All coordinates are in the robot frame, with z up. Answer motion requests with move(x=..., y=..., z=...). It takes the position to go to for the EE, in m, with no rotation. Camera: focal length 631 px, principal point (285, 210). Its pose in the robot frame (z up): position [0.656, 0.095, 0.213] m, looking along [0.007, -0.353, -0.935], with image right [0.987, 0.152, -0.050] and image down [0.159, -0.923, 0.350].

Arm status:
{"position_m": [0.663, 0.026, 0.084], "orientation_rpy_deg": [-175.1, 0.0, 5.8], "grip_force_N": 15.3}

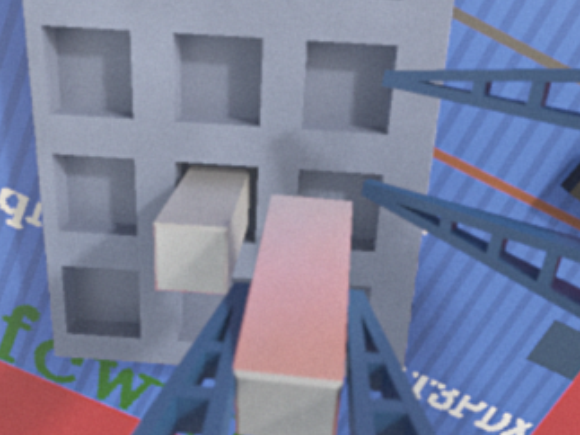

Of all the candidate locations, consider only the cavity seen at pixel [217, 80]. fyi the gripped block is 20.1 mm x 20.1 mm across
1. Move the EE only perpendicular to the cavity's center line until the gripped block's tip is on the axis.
move(x=0.629, y=0.051, z=0.084)
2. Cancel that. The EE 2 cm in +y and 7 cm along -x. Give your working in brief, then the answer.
Now at [0.663, 0.026, 0.084]
Move by [-0.070, 0.020, 0.000]
x: 0.663 - 0.070 = 0.593
y: 0.026 + 0.020 = 0.046
z: 0.084 + 0.000 = 0.084
=> move(x=0.593, y=0.046, z=0.084)
